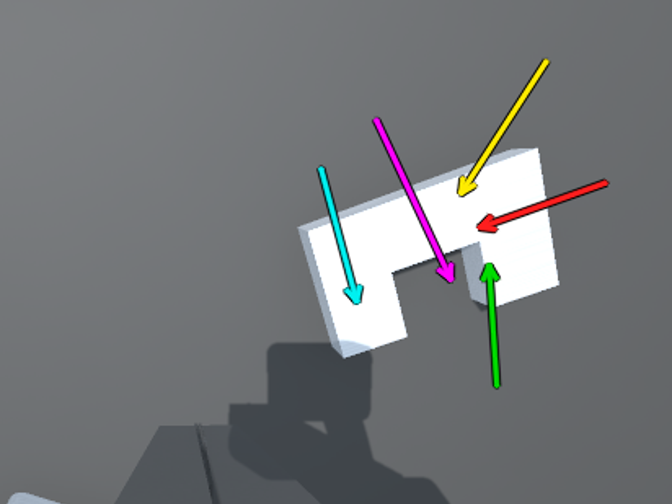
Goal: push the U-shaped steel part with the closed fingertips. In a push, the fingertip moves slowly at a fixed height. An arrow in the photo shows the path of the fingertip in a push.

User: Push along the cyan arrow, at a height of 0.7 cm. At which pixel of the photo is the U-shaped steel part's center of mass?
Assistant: (424, 247)

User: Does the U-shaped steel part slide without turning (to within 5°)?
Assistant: No
